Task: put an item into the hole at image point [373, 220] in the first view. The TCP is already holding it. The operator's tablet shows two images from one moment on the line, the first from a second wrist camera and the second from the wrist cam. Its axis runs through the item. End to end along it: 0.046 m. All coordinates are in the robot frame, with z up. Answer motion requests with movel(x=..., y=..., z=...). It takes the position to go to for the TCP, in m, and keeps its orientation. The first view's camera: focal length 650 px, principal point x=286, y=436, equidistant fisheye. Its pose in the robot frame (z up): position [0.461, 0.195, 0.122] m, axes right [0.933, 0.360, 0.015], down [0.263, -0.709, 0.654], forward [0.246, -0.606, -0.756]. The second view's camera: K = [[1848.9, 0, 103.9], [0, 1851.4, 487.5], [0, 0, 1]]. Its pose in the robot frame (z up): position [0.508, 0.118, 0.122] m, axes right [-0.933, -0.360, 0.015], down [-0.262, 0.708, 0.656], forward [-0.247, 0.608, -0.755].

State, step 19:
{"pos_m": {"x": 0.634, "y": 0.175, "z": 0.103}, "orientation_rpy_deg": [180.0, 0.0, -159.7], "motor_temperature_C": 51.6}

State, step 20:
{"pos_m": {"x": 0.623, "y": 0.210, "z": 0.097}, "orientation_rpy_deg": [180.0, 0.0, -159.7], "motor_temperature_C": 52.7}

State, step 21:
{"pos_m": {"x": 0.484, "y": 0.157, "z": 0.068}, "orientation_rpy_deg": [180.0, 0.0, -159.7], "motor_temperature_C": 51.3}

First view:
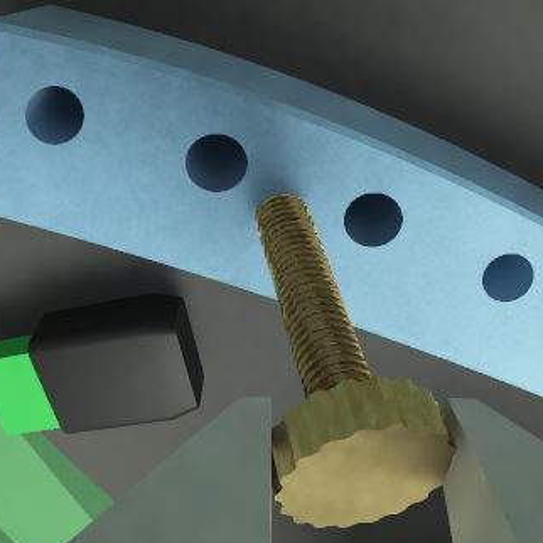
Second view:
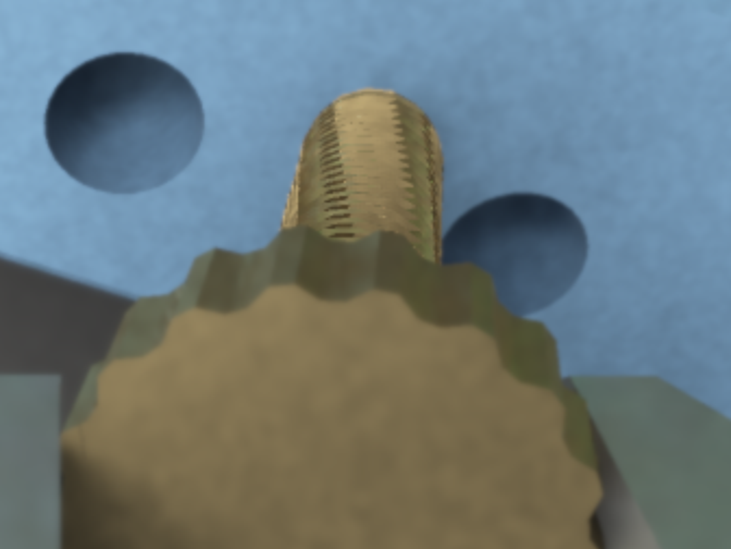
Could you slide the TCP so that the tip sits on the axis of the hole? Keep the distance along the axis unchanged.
movel(x=0.497, y=0.161, z=0.068)
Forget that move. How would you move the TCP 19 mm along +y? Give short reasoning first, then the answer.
Now at {"x": 0.484, "y": 0.157, "z": 0.068}
Move by {"x": 0.000, "y": 0.019, "z": 0.000}
x: 0.484 + 0.000 = 0.484
y: 0.157 + 0.019 = 0.176
z: 0.068 + 0.000 = 0.068
Final answer: movel(x=0.484, y=0.176, z=0.068)
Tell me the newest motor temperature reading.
51.3 C
